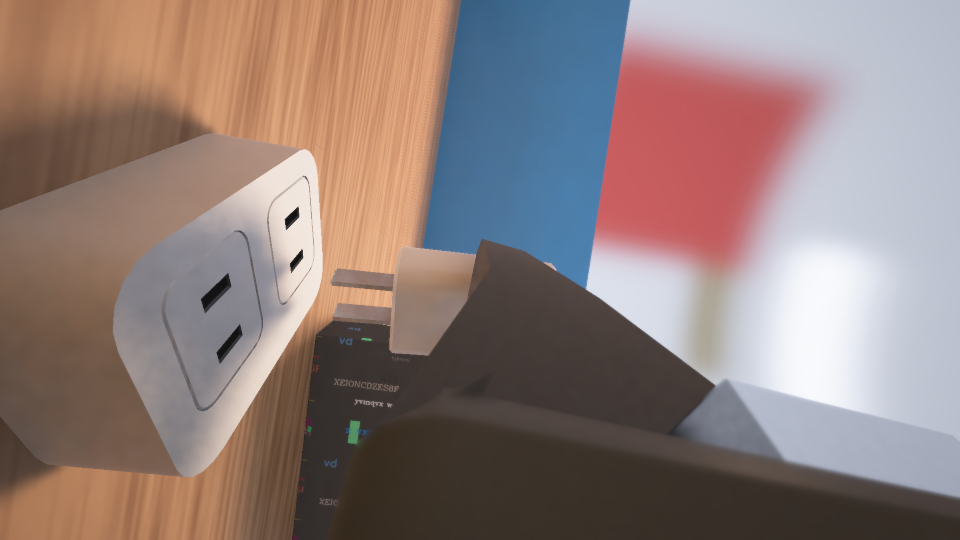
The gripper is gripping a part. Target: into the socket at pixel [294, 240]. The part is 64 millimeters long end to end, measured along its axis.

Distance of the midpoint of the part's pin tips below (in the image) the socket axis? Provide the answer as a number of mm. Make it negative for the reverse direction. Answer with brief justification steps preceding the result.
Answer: Tip at (333, 294), socket at (294, 240)
Gap along the axis ≈ 9.2 mm
Pushed straight in, it lands at (300, 289)
Its miss has a component of 48.4 px toward the bottom of the picture
Scale that way ≈ 3.68 px/mm
Offset = 48.4 / 3.68 = 13.2 mm
Answer: 13.2
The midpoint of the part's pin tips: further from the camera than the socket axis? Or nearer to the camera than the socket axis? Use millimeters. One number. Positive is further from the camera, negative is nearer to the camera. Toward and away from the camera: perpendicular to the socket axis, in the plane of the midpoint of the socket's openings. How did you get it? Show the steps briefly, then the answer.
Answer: Tip at (333, 294), socket at (294, 240)
Gap along the axis ≈ 9.2 mm
Pushed straight in, it lands at (300, 289)
Its miss has a component of 14.8 px further from the camera
Scale that way ≈ 1.45 px/mm
Offset = 14.8 / 1.45 = 10.2 mm
Answer: 10.2
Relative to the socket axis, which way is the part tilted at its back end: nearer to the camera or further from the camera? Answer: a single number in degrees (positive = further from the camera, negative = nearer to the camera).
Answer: 3
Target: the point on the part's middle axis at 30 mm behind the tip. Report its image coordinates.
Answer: (438, 304)
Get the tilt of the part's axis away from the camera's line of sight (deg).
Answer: 78°
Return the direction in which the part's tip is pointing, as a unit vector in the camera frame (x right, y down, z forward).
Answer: [-0.98, -0.11, -0.16]
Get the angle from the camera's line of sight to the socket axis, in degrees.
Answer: 68°
